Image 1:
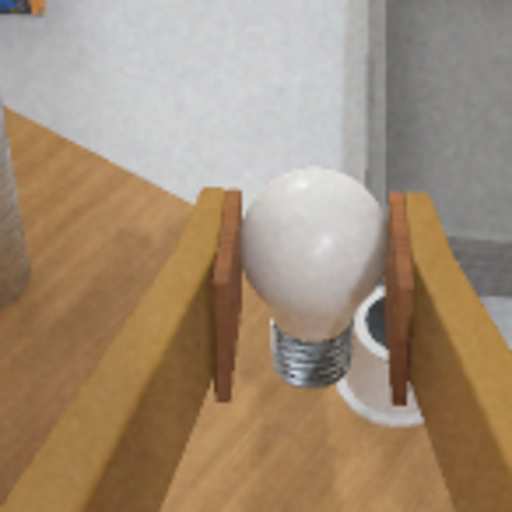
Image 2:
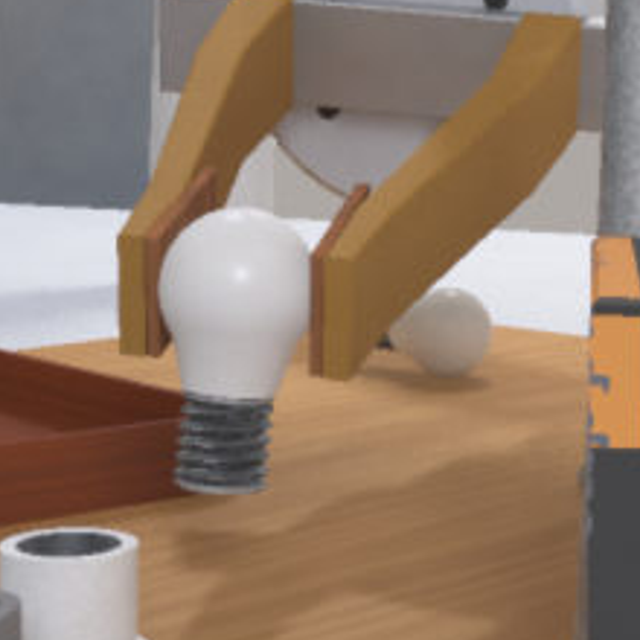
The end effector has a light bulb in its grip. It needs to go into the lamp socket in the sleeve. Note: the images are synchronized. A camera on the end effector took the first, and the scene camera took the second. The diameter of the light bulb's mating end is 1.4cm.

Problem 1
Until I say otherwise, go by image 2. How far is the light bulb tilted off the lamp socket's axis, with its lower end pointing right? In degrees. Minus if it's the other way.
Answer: -5
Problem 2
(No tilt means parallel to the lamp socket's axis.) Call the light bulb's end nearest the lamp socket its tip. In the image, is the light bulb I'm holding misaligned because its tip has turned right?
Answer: No
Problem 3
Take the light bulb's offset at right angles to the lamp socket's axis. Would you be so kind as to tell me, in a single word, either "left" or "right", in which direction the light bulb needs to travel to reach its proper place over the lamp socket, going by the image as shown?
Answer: left
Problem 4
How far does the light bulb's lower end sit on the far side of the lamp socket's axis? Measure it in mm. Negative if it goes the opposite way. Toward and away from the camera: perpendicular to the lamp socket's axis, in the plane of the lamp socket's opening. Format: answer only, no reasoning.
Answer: 8.7
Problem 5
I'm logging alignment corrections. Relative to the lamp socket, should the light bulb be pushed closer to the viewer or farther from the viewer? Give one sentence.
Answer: It should be pushed closer to the viewer.
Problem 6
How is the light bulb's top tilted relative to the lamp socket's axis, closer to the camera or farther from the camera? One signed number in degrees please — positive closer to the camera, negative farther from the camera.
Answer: -1
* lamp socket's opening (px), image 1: [405, 323]
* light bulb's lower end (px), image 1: [311, 359]
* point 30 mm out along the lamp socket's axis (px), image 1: [430, 205]
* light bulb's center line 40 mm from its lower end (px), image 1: [315, 194]
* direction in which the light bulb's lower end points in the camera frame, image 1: [-0.02, 0.68, 0.73]
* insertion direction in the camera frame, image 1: [-0.10, 0.70, 0.71]
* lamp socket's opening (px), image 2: [68, 544]
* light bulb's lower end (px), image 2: [220, 486]
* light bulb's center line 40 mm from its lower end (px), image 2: [246, 213]
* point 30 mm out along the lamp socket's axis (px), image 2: [71, 330]
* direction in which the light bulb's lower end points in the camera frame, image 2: [-0.09, 1.00, -0.03]
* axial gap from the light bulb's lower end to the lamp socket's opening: 5.9 mm
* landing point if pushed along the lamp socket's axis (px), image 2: [219, 526]
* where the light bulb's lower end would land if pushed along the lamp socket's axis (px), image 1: [308, 380]
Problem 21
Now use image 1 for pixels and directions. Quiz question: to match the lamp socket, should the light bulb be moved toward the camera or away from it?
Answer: Away from it
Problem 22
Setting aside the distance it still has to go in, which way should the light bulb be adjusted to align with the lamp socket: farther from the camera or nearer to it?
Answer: Farther
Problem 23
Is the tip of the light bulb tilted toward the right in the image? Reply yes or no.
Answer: yes
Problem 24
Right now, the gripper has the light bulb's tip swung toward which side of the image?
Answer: Right
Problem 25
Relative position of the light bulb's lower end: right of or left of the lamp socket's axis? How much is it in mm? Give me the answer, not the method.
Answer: left, 15.2 mm
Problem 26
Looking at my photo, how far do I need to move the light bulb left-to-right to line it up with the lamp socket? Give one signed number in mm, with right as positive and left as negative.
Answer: +15.2 mm
